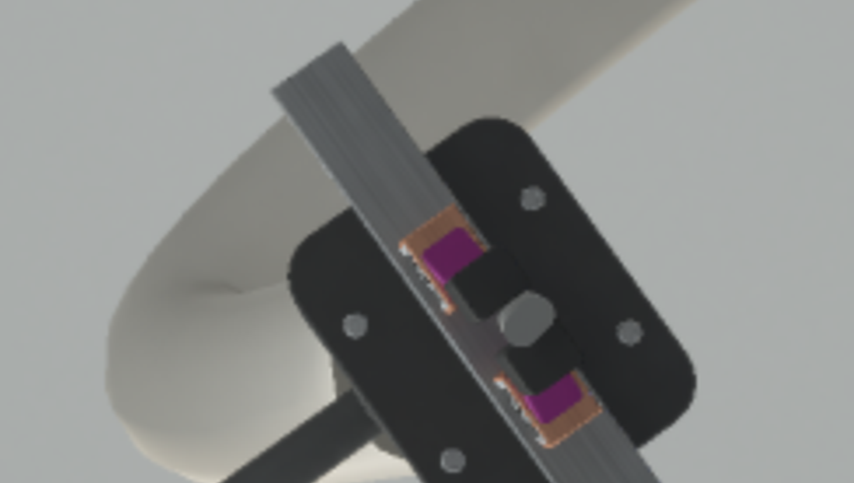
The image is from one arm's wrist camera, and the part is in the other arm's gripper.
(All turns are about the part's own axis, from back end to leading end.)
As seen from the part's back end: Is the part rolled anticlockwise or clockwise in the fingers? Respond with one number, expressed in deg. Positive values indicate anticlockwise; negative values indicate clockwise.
-10
